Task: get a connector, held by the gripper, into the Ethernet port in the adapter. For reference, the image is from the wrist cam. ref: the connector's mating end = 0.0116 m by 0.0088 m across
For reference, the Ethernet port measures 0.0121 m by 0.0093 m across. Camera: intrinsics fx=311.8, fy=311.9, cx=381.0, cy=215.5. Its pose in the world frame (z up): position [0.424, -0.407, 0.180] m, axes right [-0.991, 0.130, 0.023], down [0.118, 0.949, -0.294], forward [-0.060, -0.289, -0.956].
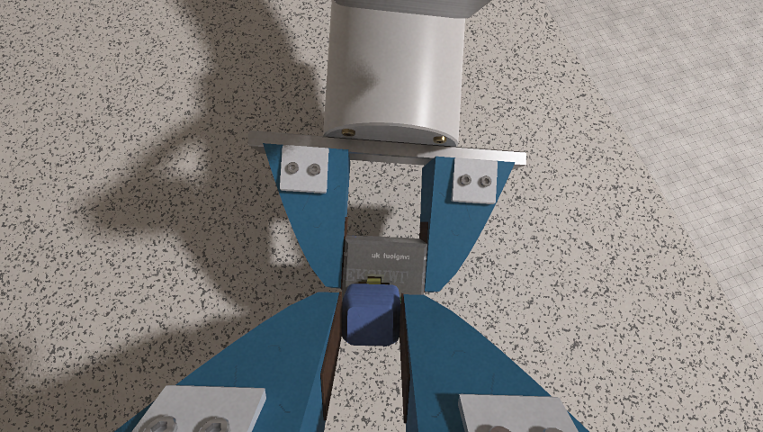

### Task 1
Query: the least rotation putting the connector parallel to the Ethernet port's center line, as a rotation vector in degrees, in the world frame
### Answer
[-1, -4, 1]
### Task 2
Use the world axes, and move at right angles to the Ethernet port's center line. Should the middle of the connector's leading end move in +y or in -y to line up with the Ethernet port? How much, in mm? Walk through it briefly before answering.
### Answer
Move right ≈ 0.0 mm, along [-1.00, -0.02, 0.01]
Move away from the camera ≈ -0.1 mm, along [-0.02, 0.94, -0.35]
y: 0.0 × -0.02 + -0.1 × 0.94 = -0.1 mm
Answer: -y, 0.1 mm
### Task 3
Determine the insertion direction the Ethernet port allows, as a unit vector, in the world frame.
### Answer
[0.00, -0.35, -0.94]
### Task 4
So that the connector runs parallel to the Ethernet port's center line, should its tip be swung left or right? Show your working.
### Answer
Tip at [373, 292]
30 mm back along its center line: [370, 323]
If it were straight, that would be at [378, 323]
The difference has a component of 7.7 px left
At about 3.51 px/mm, that's 7.7 / 3.51 = 2.2 mm
Its tail end leans asin(2.2 / 30) = 4° that way, so its tip points right
Answer: left
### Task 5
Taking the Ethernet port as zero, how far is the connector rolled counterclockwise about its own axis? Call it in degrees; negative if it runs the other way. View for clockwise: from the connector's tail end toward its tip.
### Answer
2
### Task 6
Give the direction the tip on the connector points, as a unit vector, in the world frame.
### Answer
[-0.07, -0.33, -0.94]
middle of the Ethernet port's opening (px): [373, 291]
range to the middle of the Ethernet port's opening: 12.4 cm
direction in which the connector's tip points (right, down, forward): [0.01, -0.05, 1.00]
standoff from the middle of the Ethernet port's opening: 1.8 mm
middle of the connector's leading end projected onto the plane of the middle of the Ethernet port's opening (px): [373, 291]
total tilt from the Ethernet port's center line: 4 degrees
